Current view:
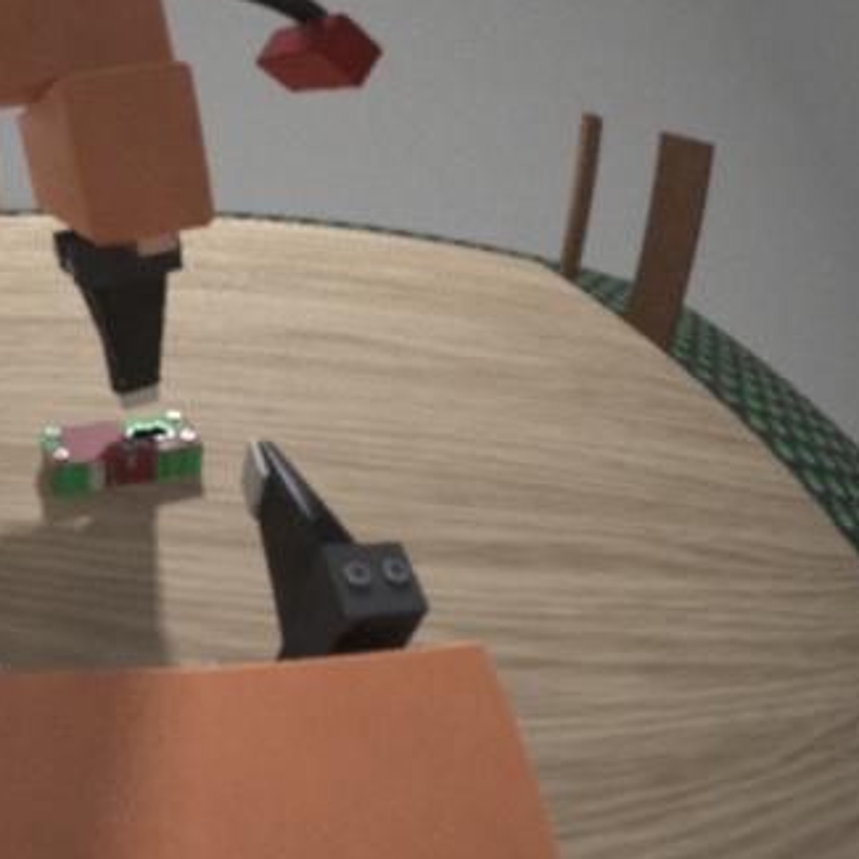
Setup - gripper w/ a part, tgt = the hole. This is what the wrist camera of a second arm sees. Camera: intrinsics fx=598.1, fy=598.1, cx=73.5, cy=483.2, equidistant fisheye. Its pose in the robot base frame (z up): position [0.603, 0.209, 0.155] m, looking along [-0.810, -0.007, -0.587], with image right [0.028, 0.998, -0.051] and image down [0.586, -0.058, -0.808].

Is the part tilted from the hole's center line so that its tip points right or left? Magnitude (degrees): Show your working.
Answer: Tip at (139, 402)
10 mm back along its center line: (135, 382)
If it were straight, that would be at (139, 382)
The difference has a component of 3.4 px left
At about 2.27 px/mm, that's 3.4 / 2.27 = 1.5 mm
Its back end leans asin(1.5 / 10) = 9° that way, so its tip points right
=> Right, 9°
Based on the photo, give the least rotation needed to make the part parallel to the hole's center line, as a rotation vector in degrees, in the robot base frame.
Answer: [-8, 3, 0]
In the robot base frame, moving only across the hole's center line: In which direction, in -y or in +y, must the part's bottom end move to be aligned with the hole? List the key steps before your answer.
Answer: Move right ≈ 4.8 mm, along [0.13, 0.99, 0.00]
Move away from the camera ≈ -7.0 mm, along [-0.99, 0.13, 0.00]
y: 4.8 × 0.99 + -7.0 × 0.13 = 3.8 mm
=> +y
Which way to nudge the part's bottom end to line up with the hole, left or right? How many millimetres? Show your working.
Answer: Tip at (139, 402), hole at (149, 432)
Gap along the axis ≈ 11.5 mm
Pushed straight in, it lands at (138, 424)
Its miss has a component of 10.5 px left
Scale that way ≈ 2.2 px/mm
Offset = 10.5 / 2.2 = 4.8 mm
=> Right, 4.8 mm
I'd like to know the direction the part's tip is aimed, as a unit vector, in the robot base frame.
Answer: [0.05, 0.15, -0.99]
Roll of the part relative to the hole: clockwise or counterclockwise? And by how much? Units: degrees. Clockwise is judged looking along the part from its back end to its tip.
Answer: Can't tell exactly from this view: somewhere between 13° clockwise and 18° counterclockwise. A closer look or another angle would help.
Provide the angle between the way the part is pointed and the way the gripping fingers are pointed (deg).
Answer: 0°
